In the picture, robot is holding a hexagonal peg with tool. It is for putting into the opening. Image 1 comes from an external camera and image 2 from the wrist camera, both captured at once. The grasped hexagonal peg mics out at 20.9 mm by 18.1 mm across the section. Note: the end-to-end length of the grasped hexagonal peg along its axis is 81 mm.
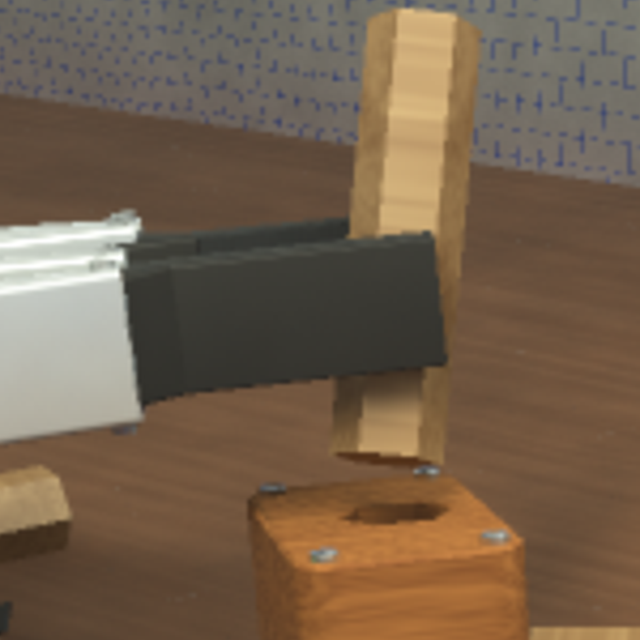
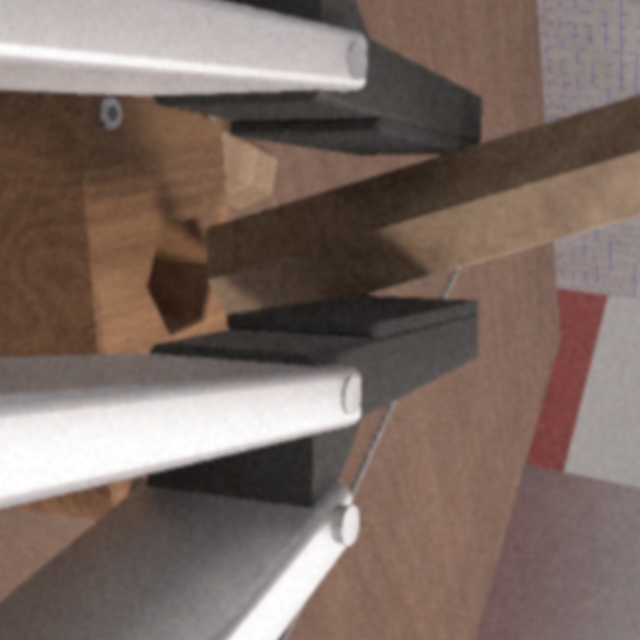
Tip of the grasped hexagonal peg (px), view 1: x=386, y=459
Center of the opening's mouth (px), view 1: x=396, y=512
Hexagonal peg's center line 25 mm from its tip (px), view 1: x=398, y=324
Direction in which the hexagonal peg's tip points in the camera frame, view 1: [-0.09, 1.00, -0.01]
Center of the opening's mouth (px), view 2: x=183, y=274
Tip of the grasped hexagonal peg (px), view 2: x=230, y=278
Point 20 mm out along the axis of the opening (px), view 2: x=285, y=278
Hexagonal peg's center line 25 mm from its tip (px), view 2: x=366, y=238
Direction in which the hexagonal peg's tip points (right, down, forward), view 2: [-0.95, 0.28, 0.16]
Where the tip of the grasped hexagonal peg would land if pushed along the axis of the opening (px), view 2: x=180, y=277
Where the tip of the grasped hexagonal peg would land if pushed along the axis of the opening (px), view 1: x=390, y=513

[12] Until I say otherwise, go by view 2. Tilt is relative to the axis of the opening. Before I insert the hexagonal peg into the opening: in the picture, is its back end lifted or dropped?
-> Lifted

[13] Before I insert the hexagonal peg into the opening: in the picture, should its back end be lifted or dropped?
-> Dropped

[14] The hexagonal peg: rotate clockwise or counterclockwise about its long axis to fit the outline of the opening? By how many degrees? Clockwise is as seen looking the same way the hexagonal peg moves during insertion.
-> 8.6 degrees counterclockwise

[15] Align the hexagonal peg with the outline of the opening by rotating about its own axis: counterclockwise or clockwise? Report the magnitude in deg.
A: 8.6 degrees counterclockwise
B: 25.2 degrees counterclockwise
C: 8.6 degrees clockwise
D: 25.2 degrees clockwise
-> A

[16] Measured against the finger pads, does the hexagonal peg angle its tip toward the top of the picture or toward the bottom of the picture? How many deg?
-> 17.4 degrees down

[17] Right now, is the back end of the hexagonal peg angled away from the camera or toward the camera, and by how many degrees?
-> Away from the camera, 9.1 degrees

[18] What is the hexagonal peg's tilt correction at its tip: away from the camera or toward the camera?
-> The tip needs 9.1° away from the camera.
